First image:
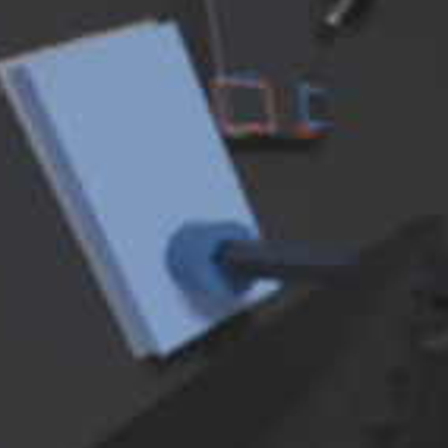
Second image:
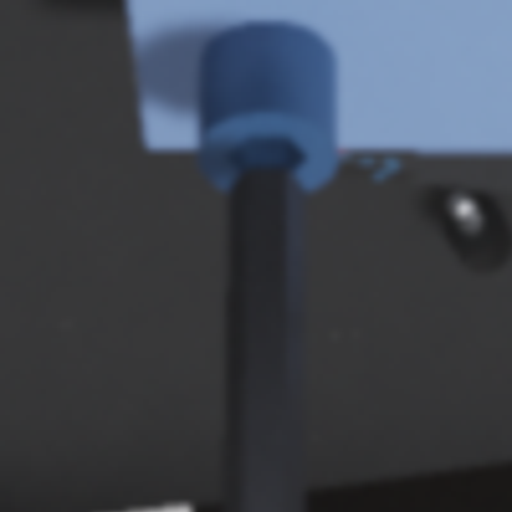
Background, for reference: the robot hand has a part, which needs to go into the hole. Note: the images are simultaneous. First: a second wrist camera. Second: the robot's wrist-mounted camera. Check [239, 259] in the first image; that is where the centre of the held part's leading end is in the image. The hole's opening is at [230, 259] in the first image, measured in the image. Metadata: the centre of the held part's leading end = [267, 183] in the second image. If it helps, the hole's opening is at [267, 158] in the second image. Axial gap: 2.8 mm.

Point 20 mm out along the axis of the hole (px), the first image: [296, 264]
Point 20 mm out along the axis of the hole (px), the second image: [265, 341]
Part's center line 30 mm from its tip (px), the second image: [264, 465]
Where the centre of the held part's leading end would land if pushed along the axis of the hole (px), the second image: [267, 158]
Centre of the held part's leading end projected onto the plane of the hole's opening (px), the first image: [230, 259]
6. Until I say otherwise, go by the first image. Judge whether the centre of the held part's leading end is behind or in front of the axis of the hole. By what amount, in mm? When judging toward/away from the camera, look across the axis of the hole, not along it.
Behind, 0.1 mm
